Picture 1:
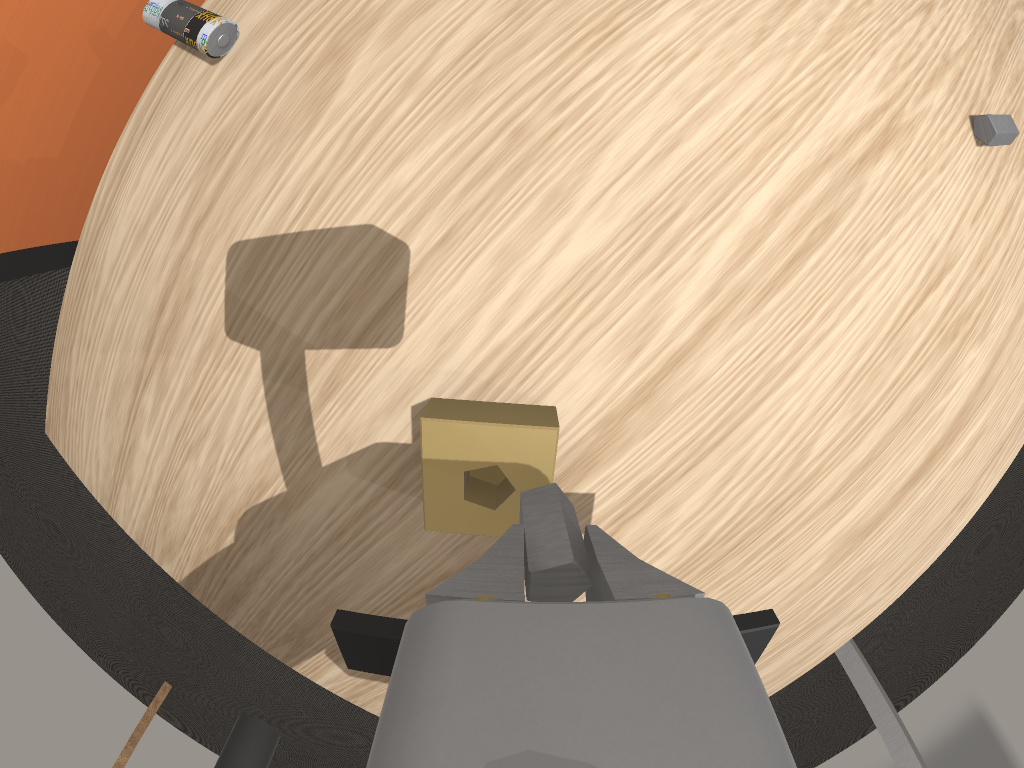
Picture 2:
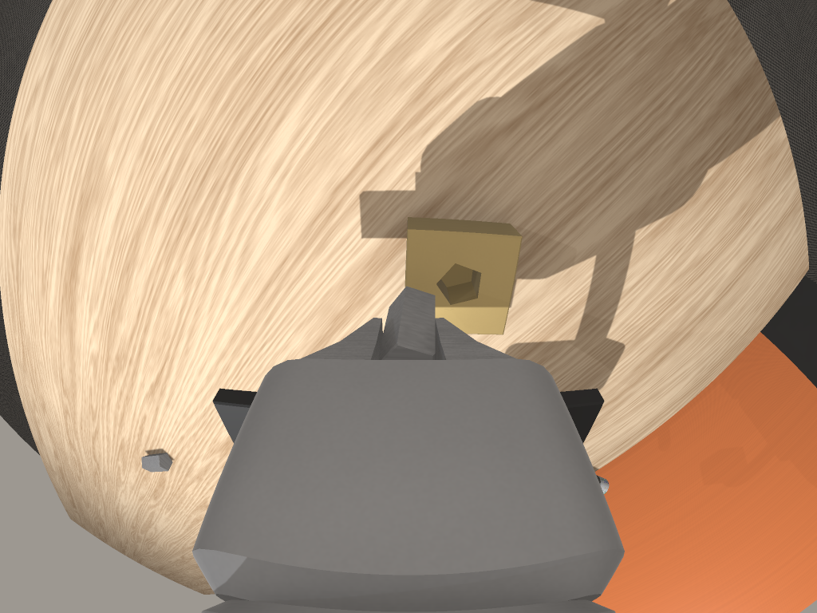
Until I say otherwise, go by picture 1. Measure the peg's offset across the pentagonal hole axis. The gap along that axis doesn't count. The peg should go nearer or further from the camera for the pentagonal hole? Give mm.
Further, 3.1 mm.
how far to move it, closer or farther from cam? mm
farther, 3.1 mm
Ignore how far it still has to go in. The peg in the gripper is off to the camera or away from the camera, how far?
To the camera, 3.1 mm.
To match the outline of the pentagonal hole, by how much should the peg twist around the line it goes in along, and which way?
Clockwise, 2°.
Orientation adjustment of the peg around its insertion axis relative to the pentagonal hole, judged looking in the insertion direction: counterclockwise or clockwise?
clockwise
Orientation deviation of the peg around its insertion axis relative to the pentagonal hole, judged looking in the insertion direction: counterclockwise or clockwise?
counterclockwise
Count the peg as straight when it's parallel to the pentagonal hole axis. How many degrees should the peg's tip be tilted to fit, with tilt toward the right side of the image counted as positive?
4°
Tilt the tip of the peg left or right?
Right
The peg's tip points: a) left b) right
a
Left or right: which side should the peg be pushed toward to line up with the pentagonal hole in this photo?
left
